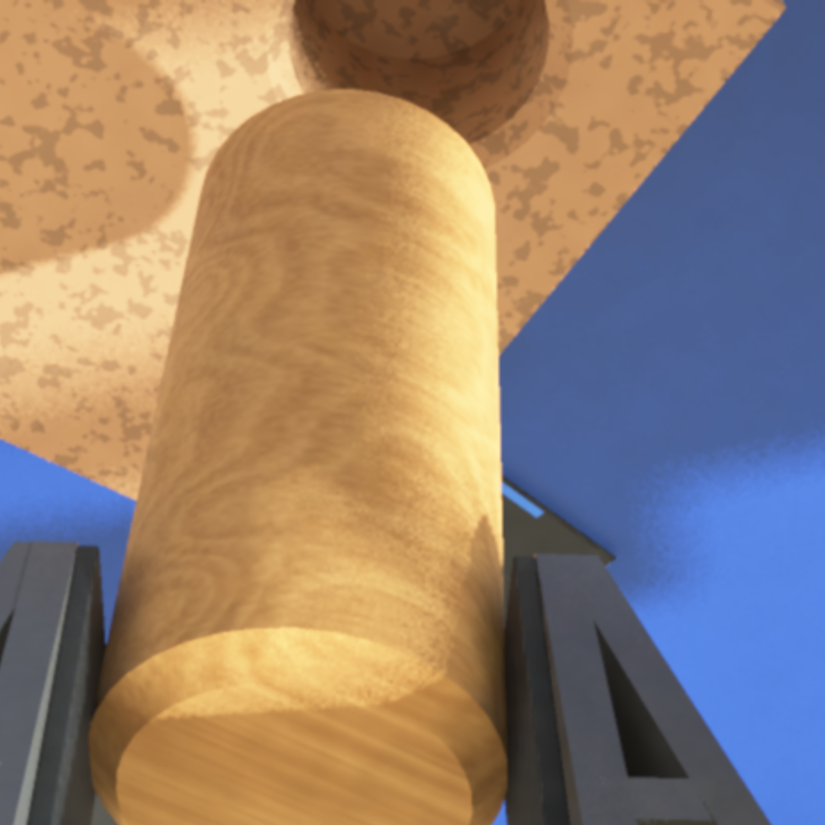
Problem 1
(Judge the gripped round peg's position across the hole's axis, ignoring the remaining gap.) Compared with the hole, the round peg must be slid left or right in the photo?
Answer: Right
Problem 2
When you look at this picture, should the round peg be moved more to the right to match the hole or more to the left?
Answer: right
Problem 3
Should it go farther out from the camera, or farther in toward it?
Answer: Farther in toward the camera, 1.8 mm.
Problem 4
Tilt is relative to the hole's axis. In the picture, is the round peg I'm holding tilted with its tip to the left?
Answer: No
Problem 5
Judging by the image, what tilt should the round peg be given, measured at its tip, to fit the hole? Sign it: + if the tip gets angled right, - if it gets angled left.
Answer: -1.6°
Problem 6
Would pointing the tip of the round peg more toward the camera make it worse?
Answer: Yes
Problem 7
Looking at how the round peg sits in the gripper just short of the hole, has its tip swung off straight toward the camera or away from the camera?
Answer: Its tip has swung 1.7° toward the camera.
